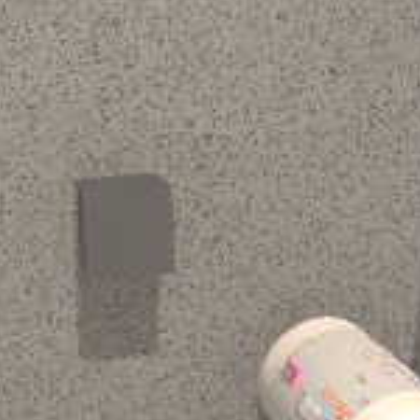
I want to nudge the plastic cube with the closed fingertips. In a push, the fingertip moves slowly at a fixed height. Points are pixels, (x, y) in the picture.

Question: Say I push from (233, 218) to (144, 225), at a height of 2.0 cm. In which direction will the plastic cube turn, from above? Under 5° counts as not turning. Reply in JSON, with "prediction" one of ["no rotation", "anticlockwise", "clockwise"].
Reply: {"prediction": "no rotation"}
